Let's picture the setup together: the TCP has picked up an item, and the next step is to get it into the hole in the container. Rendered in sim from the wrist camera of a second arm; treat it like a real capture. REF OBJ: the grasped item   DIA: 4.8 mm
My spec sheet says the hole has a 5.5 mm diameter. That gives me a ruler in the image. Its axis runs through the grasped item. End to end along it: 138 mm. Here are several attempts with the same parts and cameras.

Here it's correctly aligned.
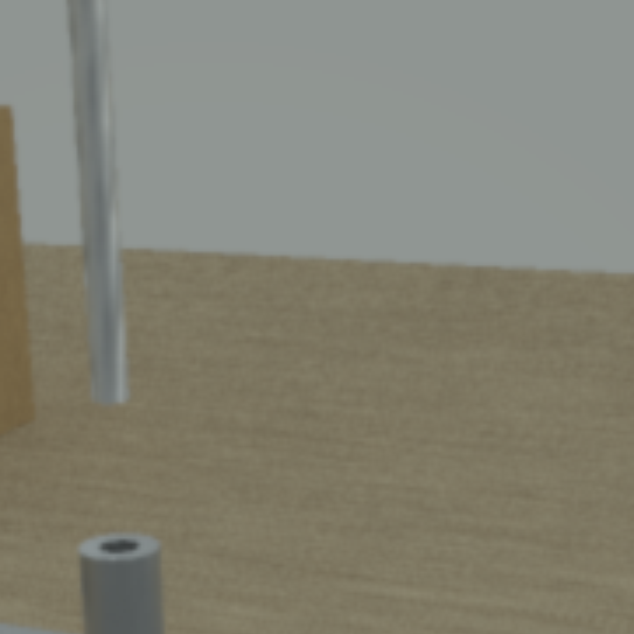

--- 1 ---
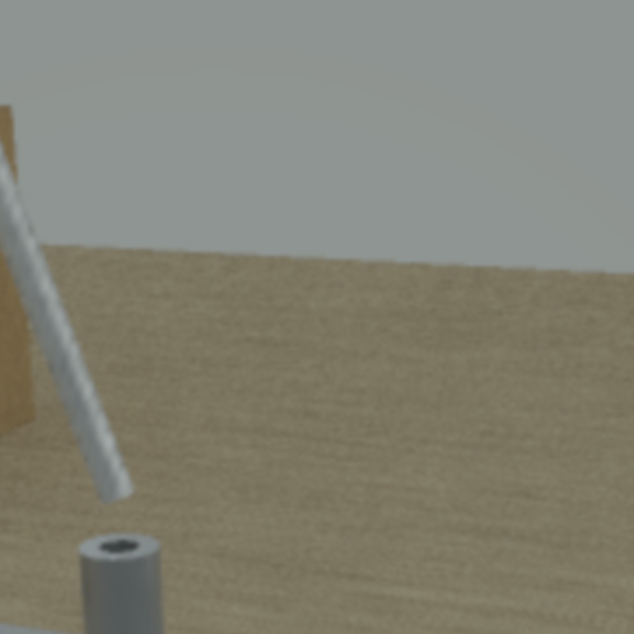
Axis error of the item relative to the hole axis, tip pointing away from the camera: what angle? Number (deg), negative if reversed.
-9
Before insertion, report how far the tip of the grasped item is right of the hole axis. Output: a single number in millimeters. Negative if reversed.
0.2
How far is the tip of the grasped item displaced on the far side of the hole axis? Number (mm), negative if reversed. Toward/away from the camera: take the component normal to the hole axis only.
1.2
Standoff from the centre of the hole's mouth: 6.4 mm

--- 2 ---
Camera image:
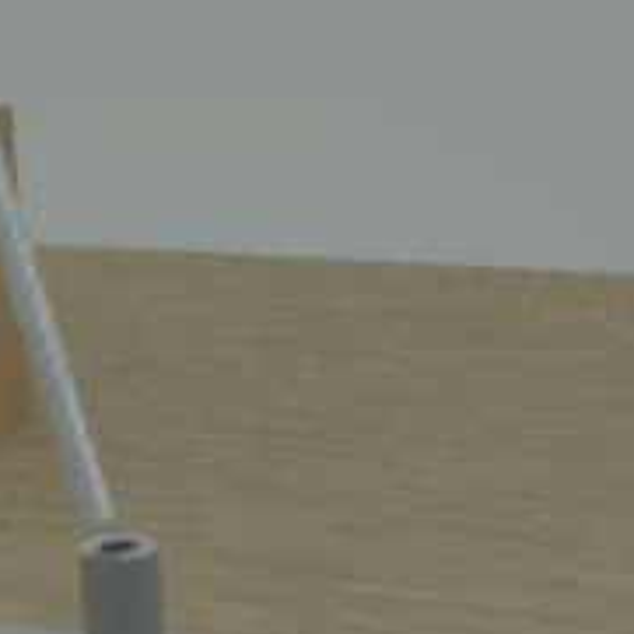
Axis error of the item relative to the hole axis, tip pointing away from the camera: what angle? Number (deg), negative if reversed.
-17
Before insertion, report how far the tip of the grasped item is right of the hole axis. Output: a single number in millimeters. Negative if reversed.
-2.5
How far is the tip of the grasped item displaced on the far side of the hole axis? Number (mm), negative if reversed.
1.6
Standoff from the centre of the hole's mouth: 3.2 mm

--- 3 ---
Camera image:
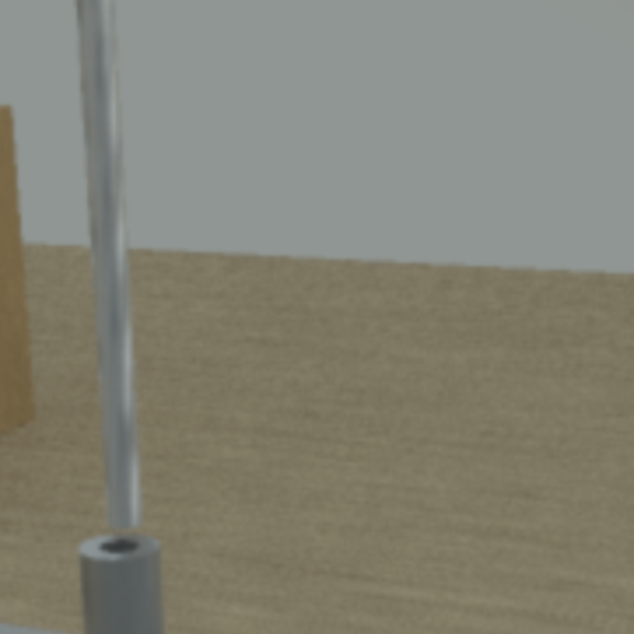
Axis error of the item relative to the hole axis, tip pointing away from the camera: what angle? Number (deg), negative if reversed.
0
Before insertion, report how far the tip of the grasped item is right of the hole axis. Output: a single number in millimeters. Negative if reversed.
1.0
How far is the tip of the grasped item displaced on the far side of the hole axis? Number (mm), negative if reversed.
8.6
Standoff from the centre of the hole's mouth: 0.4 mm

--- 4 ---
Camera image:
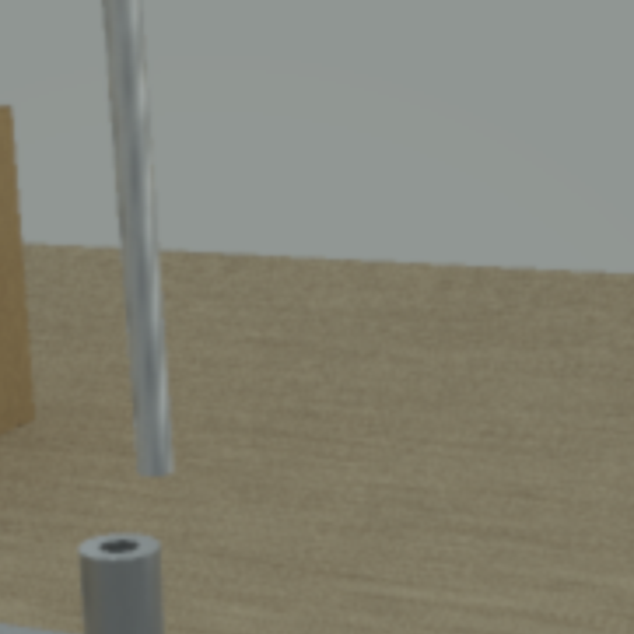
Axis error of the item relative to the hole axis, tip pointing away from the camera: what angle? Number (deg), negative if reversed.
-1
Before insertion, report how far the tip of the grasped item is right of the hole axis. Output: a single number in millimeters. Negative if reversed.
5.3
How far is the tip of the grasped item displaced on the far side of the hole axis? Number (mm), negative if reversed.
-1.3
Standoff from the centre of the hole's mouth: 10.3 mm

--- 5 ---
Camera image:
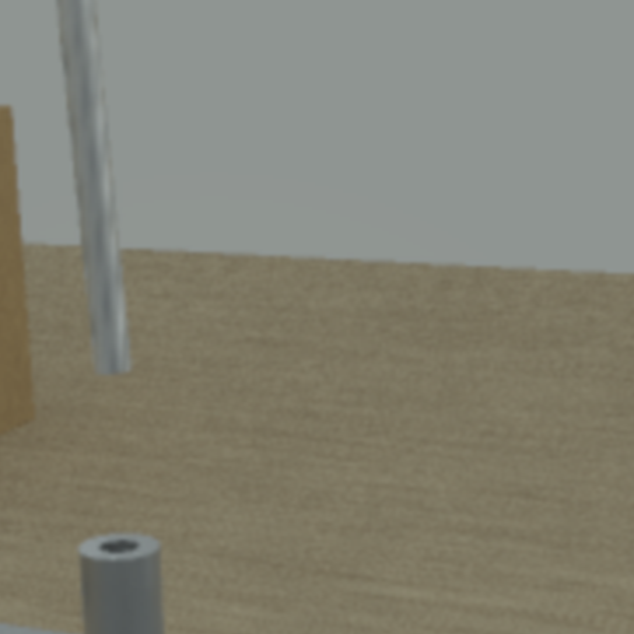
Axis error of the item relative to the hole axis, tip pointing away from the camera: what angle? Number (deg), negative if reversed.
-1
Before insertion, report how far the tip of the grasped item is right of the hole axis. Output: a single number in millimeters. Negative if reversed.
0.5
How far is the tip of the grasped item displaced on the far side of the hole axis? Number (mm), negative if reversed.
0.9
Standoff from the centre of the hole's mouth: 23.4 mm

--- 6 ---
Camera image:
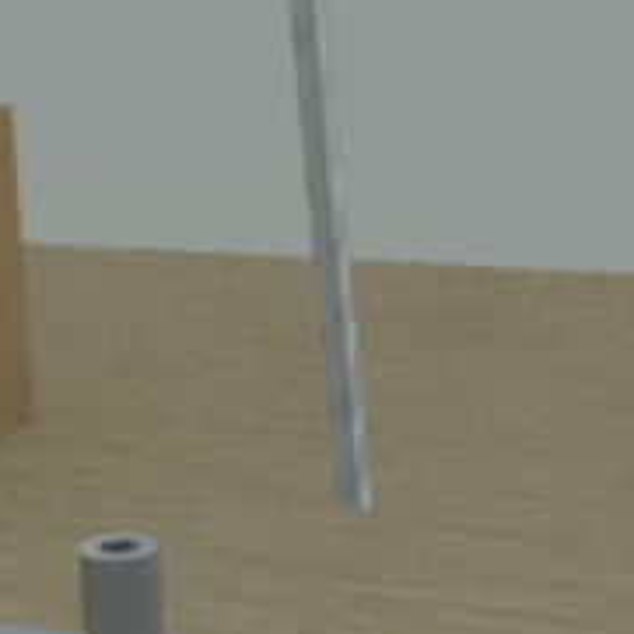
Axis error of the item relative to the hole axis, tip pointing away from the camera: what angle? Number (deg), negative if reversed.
-2
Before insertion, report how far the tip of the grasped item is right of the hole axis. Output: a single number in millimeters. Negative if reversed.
31.9
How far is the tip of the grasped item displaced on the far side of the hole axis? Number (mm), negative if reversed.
13.3
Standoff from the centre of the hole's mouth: 0.3 mm
